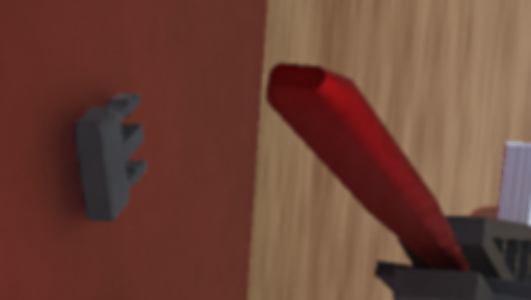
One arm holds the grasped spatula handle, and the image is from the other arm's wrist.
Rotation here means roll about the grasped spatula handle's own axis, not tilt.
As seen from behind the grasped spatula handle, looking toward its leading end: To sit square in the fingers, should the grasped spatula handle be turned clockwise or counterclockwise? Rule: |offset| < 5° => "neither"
clockwise

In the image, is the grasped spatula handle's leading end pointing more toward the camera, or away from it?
toward
